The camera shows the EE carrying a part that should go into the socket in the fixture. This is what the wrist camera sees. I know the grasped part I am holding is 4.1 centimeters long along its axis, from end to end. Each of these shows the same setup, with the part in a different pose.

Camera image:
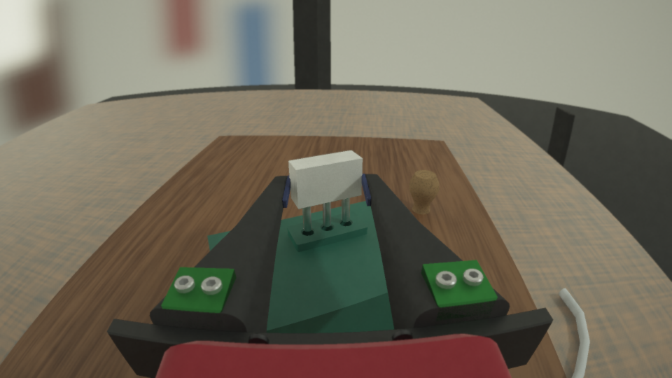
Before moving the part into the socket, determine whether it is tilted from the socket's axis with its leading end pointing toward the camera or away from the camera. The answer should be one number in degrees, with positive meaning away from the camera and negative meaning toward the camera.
0
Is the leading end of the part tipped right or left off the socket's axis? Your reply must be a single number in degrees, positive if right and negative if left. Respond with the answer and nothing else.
0
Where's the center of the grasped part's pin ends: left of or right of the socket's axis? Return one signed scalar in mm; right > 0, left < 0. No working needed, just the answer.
-0.1
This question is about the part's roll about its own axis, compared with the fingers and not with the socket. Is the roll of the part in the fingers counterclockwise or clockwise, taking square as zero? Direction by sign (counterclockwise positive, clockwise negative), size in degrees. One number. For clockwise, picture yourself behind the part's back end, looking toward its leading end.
22
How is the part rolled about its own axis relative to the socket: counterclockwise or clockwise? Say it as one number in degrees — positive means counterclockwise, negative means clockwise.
0
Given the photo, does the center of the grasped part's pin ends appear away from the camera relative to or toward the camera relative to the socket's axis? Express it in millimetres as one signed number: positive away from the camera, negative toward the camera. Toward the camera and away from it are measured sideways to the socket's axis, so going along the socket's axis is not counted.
0.3

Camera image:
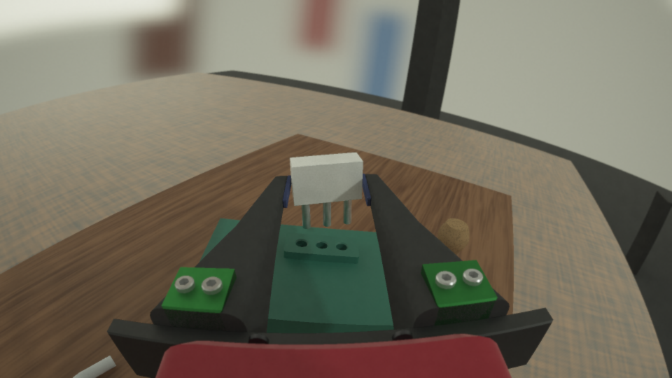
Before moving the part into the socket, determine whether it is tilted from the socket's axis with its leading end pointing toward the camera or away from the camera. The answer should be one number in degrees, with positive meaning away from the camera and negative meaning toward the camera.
1
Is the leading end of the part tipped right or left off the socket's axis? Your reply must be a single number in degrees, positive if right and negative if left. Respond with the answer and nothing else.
7
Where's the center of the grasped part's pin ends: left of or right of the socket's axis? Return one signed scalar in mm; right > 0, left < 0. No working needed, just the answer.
1.7
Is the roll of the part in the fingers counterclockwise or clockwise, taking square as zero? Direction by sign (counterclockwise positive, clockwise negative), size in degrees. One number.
9
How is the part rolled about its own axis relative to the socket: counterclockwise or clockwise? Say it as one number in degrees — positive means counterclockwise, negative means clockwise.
9
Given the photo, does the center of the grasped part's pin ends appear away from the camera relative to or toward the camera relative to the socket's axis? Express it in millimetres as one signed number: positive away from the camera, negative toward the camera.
2.3

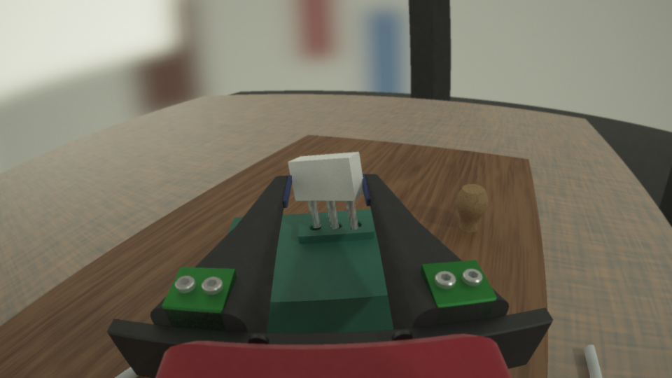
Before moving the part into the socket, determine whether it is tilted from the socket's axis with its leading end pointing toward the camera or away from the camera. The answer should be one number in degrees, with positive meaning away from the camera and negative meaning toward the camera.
-10
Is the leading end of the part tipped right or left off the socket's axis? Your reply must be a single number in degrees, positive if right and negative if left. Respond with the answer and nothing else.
6
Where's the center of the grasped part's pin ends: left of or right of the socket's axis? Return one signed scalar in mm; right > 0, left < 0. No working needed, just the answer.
-0.5
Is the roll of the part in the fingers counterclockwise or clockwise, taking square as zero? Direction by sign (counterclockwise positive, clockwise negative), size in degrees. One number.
-29
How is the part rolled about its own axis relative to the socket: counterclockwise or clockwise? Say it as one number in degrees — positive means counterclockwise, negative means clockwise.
-28
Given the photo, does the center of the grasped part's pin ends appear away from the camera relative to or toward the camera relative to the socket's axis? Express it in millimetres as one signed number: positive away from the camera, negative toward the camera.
-7.6

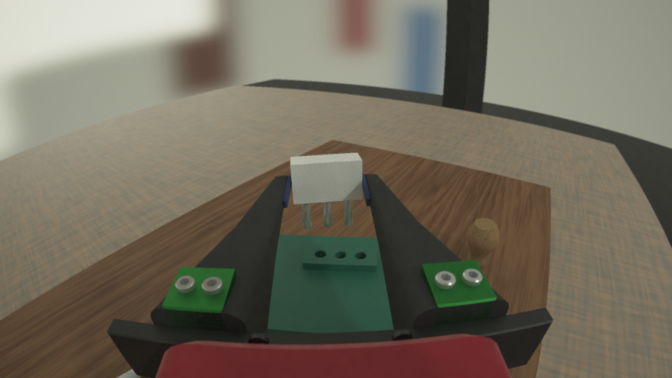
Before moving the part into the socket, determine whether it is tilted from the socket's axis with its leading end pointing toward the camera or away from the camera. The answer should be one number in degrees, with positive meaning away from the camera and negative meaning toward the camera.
-3
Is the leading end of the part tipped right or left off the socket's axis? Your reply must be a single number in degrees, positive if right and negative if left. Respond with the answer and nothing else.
1
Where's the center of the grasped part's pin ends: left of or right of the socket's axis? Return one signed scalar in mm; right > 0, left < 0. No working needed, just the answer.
-6.9
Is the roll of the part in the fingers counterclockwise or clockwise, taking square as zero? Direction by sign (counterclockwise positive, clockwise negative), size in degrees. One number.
5
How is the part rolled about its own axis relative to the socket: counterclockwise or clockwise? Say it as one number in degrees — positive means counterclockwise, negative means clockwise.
11
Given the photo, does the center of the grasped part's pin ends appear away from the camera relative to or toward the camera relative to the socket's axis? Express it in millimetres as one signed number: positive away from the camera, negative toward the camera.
3.2

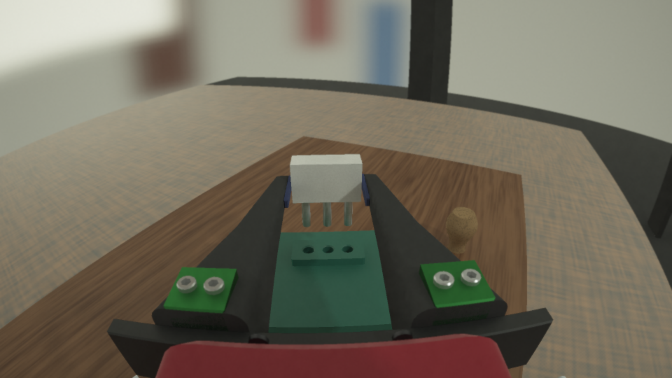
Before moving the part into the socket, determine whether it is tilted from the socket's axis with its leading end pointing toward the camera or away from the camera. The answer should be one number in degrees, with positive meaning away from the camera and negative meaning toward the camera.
0
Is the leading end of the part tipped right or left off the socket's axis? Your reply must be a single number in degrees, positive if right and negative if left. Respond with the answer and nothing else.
0
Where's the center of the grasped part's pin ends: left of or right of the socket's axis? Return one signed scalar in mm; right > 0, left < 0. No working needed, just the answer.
0.0
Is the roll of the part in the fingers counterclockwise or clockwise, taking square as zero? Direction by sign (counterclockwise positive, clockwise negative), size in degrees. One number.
0
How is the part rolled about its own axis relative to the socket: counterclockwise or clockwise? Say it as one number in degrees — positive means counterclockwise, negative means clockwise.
0
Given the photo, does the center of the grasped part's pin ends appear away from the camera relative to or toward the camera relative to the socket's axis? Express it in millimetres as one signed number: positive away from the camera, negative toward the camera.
0.0

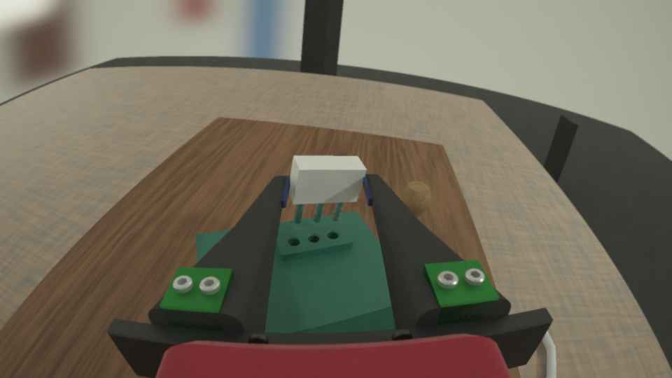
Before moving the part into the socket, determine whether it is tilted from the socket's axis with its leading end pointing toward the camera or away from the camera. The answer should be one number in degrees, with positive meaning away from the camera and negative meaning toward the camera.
5
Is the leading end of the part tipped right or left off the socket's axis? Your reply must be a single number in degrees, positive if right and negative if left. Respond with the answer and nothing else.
-7
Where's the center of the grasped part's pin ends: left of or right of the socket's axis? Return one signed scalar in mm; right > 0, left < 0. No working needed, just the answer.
1.0
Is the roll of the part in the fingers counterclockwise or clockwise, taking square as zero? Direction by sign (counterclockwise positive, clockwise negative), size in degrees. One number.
16
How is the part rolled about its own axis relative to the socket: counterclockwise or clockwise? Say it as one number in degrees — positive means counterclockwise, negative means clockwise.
-3
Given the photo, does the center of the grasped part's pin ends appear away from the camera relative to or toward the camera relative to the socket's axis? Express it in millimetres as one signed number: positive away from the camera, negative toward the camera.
7.4
